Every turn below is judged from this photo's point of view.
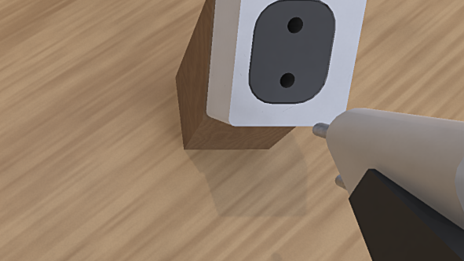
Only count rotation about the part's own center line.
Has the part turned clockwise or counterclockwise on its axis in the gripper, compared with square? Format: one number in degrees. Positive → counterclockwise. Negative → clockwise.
29
